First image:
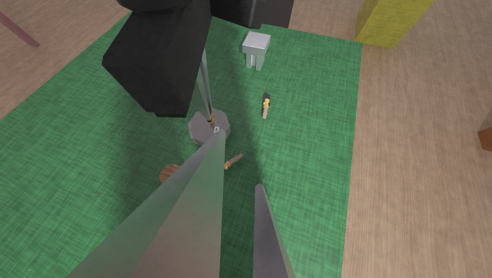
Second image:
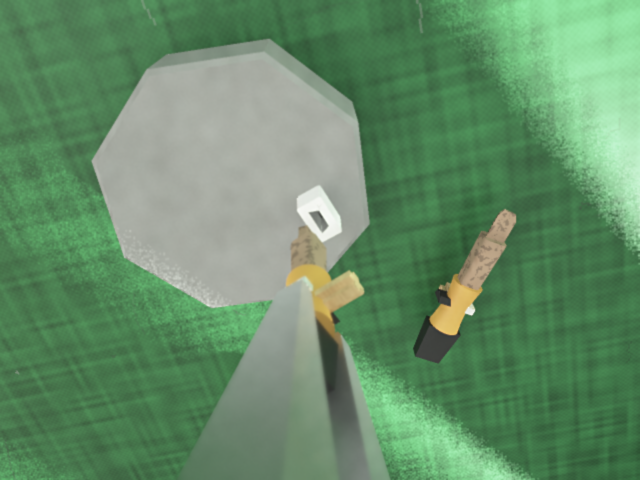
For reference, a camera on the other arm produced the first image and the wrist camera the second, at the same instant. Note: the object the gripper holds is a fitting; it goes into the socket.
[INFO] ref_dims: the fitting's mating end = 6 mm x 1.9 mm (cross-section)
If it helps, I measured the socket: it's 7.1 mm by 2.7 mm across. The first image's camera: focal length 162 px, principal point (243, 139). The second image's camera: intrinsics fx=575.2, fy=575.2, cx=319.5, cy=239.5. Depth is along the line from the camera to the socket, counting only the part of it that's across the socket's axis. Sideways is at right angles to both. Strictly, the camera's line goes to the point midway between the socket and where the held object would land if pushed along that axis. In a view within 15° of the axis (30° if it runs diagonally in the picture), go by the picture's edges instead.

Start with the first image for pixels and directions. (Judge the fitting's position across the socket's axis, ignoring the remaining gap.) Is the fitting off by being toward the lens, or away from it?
Away from the lens, 1.3 mm.
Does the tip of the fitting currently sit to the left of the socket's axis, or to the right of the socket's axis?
Left
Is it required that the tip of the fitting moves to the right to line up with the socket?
Yes
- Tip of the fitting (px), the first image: (214, 129)
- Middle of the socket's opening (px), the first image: (216, 129)
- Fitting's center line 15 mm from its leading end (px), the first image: (212, 124)
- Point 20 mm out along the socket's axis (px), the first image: (214, 123)
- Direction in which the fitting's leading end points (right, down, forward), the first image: [0.02, 0.44, 0.90]
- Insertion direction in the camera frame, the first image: [0.02, 0.44, 0.90]
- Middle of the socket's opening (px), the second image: (319, 220)
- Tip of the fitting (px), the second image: (308, 230)
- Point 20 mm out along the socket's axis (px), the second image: (321, 258)
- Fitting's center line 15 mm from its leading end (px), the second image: (308, 259)
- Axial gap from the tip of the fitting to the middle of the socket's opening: 2.1 mm
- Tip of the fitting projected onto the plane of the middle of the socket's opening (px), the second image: (308, 227)
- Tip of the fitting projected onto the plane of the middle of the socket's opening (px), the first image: (214, 129)
